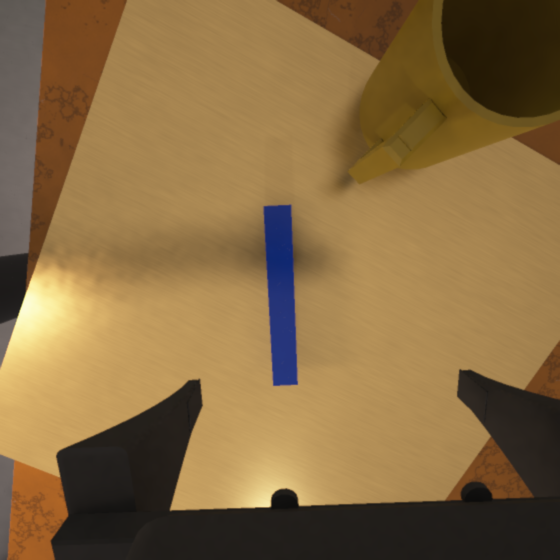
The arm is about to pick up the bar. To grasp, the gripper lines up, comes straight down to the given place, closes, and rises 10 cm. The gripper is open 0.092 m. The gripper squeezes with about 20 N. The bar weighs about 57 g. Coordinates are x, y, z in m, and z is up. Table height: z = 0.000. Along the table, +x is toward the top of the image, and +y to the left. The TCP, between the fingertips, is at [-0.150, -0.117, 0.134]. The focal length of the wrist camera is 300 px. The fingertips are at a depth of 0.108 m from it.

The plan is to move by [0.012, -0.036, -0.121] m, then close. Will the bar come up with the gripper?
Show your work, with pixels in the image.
Open fingertips: [289, 286] and [412, 281]
Their height above the table: 0.013 m
Way in: a finger hits the bar at [289, 297].
Answer: No

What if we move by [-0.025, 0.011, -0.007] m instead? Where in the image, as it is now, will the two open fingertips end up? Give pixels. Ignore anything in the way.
[181, 438] and [412, 429]

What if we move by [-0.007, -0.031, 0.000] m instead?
[289, 408] and [541, 399]

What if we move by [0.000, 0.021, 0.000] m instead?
[144, 392] and [400, 383]

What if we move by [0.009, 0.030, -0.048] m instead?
[165, 323] and [346, 317]
